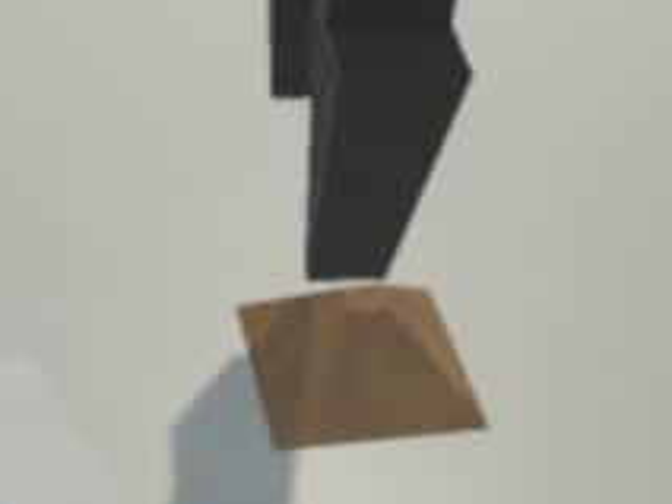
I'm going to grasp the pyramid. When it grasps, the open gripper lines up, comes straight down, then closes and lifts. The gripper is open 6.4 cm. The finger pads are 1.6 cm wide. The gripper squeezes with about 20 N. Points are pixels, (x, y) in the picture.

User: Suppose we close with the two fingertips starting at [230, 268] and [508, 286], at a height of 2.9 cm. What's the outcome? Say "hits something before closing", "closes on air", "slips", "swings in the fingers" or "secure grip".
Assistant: closes on air
